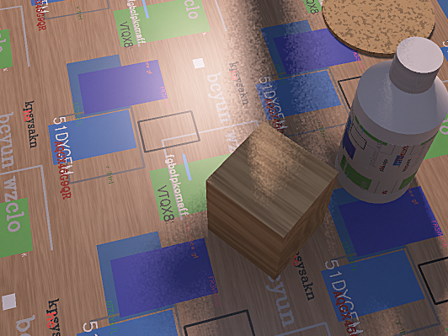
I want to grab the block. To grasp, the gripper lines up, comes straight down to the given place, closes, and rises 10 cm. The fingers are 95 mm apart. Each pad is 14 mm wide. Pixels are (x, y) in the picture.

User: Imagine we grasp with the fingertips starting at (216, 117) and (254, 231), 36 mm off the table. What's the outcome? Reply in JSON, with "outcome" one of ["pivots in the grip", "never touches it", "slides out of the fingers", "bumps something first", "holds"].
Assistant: {"outcome": "bumps something first"}
